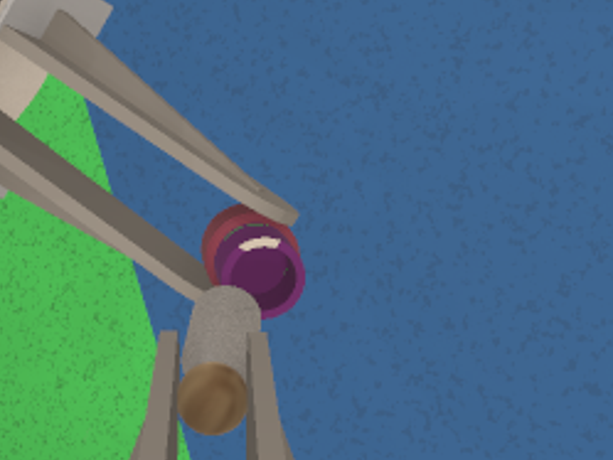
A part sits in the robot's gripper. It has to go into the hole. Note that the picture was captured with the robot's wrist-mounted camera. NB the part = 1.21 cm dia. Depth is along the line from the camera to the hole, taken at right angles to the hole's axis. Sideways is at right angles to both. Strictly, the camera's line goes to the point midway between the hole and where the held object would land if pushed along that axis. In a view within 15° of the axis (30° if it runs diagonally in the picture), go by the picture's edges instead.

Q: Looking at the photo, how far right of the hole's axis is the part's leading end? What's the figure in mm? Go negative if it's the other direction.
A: -8.9
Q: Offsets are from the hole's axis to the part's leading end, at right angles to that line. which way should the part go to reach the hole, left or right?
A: right
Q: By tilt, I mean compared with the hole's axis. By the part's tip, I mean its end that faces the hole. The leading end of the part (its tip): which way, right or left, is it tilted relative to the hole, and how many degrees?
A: Right, 12°
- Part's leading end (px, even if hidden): (226, 316)
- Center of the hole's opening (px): (263, 278)
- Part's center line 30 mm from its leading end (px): (213, 396)
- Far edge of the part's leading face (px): (239, 343)
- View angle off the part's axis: 24 degrees
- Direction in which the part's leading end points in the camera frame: [0.10, -0.27, 0.96]
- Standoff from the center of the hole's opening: 11.0 mm
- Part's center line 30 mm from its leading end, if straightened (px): (251, 380)
